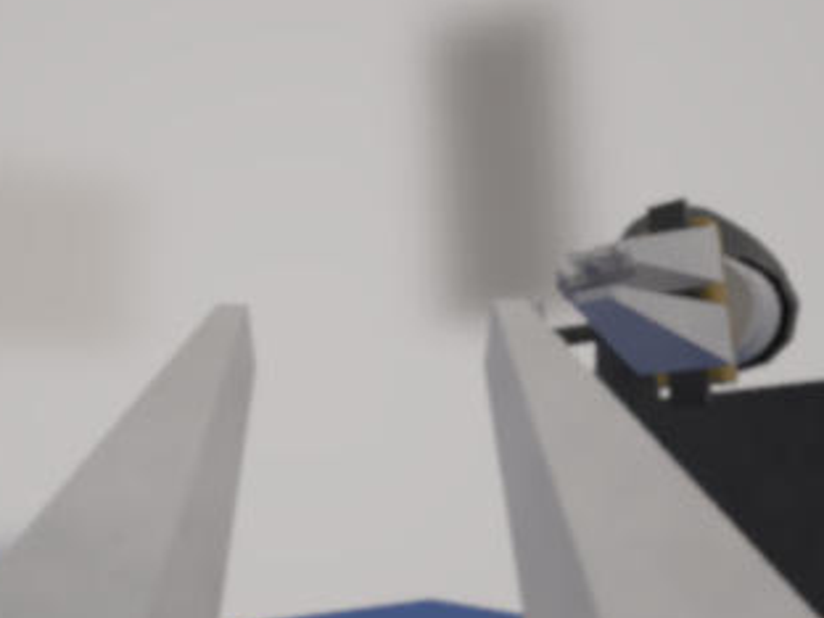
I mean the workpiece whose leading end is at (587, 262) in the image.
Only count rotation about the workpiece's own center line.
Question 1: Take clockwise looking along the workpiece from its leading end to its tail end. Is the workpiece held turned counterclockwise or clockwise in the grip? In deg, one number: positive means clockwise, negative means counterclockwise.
-17

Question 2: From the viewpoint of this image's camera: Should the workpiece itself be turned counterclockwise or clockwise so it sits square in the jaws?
Clockwise
